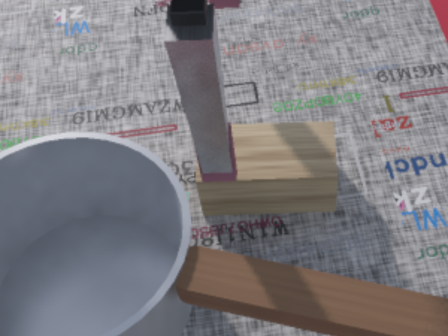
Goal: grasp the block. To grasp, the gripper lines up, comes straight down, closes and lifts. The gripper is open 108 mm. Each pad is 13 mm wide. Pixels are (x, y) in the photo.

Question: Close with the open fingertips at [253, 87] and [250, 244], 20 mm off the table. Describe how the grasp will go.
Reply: It's held firmly, and lifts cleanly.
